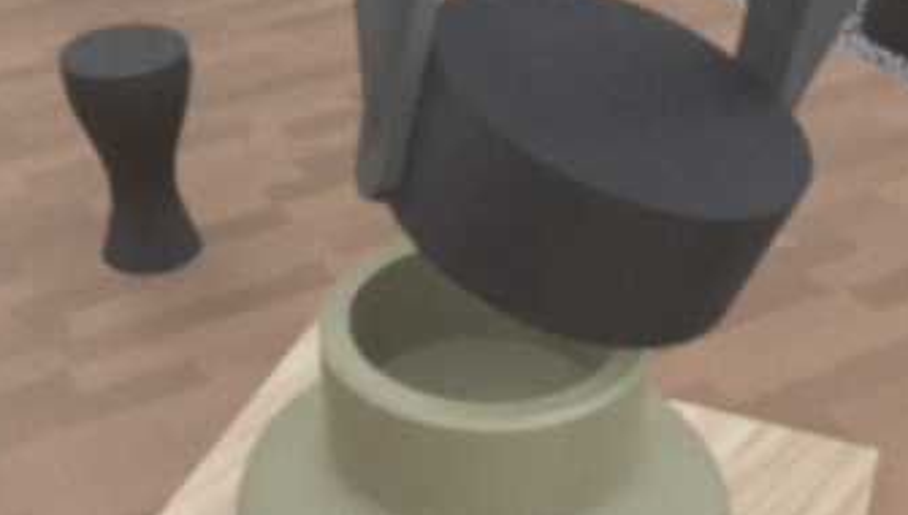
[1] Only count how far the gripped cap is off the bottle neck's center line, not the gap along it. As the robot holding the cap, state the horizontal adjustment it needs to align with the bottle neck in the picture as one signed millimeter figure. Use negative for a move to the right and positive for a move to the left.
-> +10 mm
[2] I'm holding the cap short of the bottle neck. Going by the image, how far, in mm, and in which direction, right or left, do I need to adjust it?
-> 10 mm, left
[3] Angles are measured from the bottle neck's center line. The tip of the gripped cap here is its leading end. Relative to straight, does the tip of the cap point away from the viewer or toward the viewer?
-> away
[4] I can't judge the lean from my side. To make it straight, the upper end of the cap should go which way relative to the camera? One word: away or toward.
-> away
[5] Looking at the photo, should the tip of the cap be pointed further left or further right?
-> It should be pointed further right.
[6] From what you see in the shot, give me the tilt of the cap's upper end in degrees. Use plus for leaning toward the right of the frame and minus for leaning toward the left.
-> 19°
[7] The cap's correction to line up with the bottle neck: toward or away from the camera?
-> Toward
